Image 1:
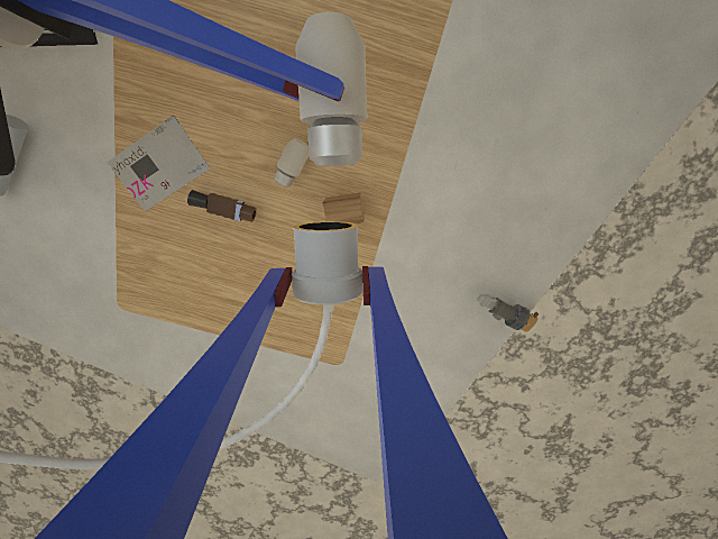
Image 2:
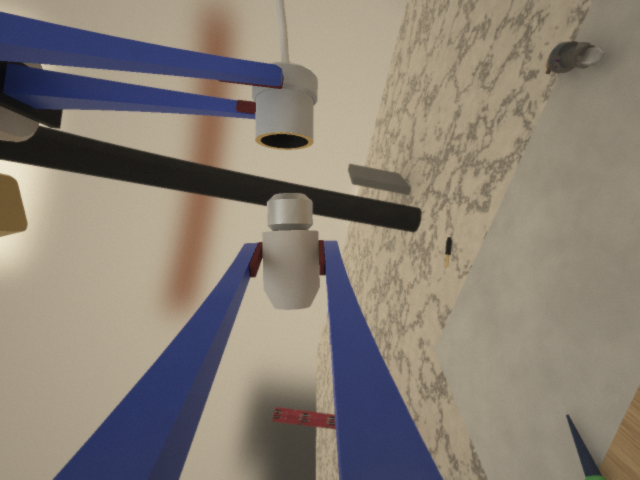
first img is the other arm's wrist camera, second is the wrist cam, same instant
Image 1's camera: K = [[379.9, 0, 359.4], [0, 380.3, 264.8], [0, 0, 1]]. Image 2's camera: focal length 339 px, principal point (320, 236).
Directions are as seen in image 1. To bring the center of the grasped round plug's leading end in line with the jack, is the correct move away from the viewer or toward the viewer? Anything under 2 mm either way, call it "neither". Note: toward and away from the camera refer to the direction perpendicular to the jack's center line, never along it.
neither
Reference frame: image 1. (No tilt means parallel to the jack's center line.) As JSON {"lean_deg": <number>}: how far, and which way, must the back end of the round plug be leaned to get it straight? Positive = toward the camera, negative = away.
{"lean_deg": 2}
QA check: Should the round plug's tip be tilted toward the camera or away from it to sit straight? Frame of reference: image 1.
The tip should be tilted 2° away from the camera.
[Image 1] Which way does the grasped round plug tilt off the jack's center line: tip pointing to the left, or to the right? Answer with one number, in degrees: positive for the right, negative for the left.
1
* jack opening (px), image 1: (325, 226)
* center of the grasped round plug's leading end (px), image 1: (336, 165)
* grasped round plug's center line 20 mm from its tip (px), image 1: (333, 100)
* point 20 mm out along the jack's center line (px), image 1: (323, 164)
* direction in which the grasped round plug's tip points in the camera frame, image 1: [0.04, 0.98, 0.21]
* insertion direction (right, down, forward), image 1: [0.01, 0.97, 0.25]
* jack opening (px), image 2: (284, 141)
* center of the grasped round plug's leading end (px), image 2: (289, 195)
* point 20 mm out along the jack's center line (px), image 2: (284, 195)
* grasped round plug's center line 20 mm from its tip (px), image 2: (290, 247)
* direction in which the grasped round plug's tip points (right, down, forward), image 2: [-0.03, -1.00, 0.05]
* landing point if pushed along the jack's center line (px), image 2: (289, 144)
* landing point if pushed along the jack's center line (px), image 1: (337, 225)
